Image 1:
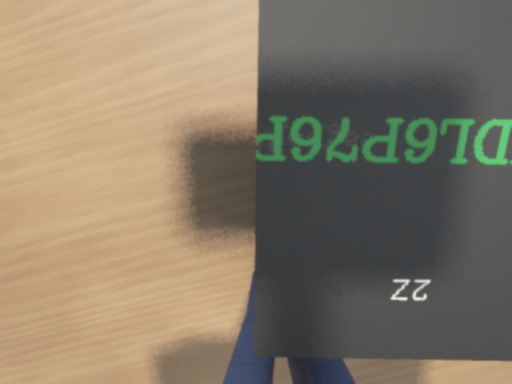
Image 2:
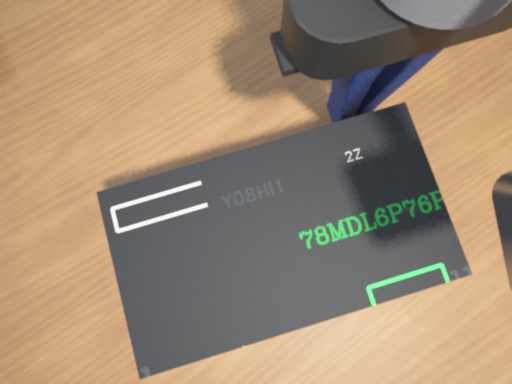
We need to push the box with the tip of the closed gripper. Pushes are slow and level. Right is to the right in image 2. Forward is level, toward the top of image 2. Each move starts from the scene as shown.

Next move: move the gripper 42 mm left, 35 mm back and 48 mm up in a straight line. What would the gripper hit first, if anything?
The box

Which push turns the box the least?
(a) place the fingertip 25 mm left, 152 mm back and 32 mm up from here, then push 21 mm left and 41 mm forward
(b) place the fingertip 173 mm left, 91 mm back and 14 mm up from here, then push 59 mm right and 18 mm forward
(a)

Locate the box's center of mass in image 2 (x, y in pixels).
[276, 236]

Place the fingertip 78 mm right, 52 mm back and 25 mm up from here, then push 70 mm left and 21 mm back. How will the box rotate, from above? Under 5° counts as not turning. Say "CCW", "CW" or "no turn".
no turn

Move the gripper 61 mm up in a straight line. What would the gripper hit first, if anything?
Nothing

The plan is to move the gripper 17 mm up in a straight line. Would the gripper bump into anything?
No

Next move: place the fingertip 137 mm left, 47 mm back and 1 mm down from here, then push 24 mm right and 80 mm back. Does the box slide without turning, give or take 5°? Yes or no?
No

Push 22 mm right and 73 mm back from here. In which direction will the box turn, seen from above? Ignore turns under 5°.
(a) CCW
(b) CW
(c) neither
b

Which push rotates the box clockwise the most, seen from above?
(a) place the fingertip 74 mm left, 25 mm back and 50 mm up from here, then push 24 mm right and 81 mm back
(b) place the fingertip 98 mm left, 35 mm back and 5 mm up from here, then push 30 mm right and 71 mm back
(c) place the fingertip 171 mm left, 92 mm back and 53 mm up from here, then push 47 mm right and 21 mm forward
(c)

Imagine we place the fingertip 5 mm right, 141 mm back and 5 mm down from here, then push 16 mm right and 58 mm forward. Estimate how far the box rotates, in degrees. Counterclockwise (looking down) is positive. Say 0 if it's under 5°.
26

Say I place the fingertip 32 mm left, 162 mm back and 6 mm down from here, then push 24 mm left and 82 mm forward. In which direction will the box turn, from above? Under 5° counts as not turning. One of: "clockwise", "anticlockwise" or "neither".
neither

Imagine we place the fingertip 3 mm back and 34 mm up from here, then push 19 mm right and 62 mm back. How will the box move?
It slides, and turns clockwise by about 25° (seen from above).
